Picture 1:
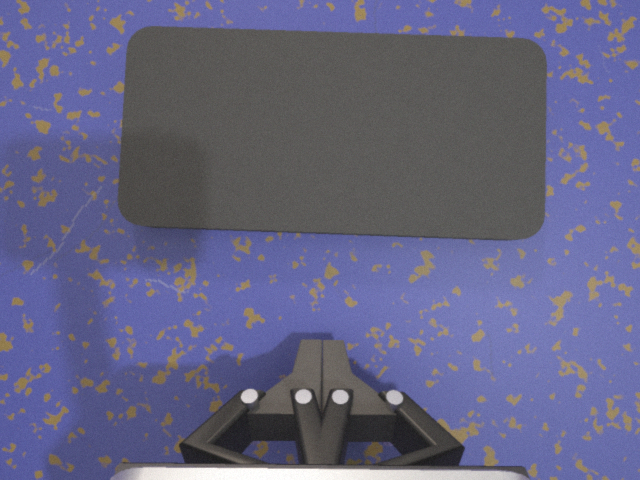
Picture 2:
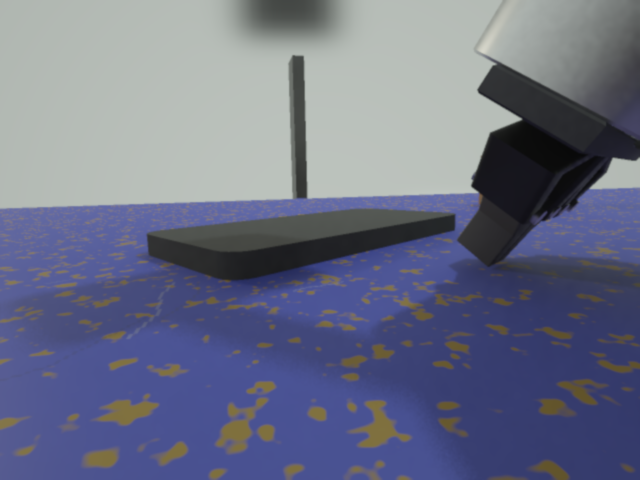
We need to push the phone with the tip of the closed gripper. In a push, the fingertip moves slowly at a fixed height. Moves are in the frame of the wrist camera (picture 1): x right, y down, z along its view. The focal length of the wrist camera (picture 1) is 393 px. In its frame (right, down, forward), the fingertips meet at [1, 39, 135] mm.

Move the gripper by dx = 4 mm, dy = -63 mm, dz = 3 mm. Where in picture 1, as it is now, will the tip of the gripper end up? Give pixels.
[332, 169]

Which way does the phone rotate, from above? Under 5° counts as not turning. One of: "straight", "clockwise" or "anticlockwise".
straight
